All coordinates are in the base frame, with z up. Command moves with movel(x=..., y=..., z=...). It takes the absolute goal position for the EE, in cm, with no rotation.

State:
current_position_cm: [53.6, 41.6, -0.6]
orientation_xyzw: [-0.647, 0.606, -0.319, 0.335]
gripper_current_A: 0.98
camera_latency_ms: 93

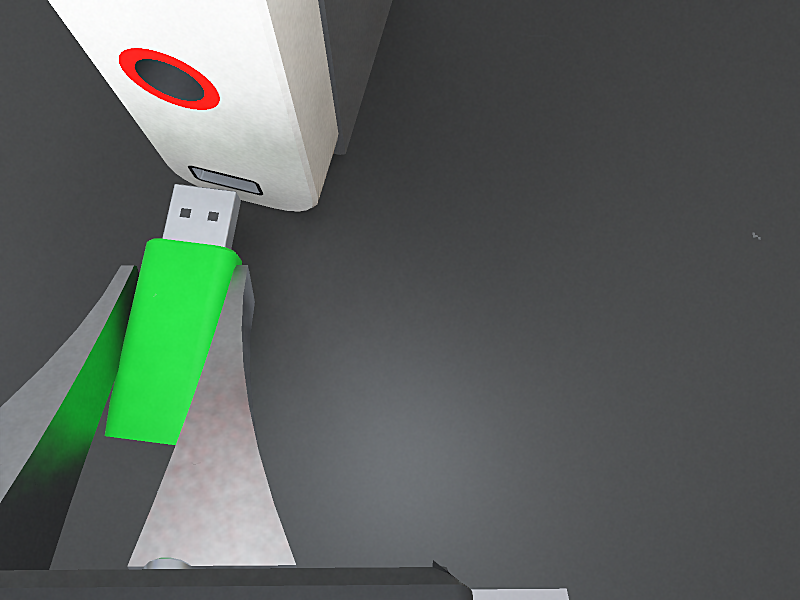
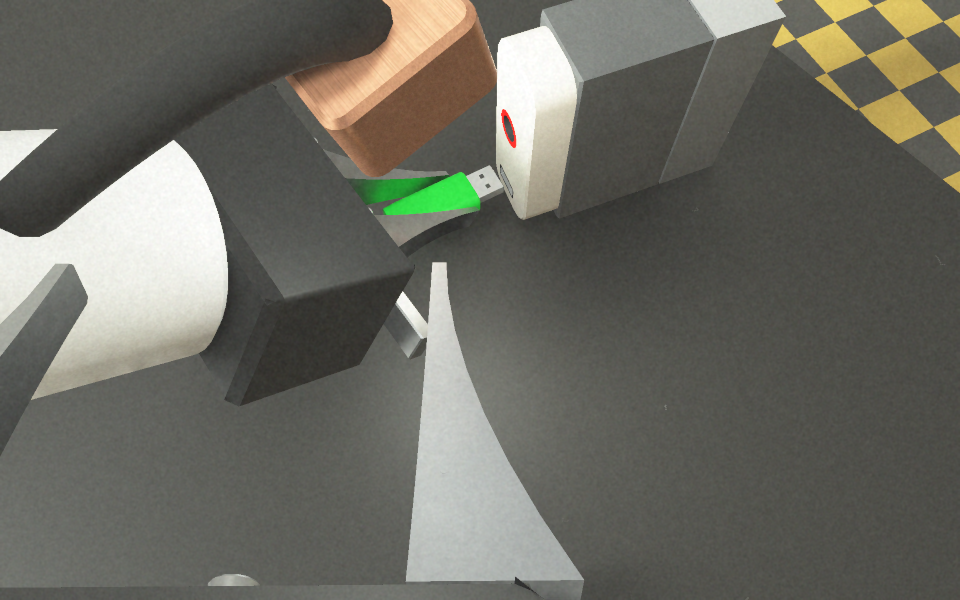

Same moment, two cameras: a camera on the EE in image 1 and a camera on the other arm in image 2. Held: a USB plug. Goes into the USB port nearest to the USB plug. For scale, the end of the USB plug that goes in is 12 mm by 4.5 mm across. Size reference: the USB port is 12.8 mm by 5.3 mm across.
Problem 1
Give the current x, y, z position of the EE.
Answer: [53.6, 41.6, -0.6]
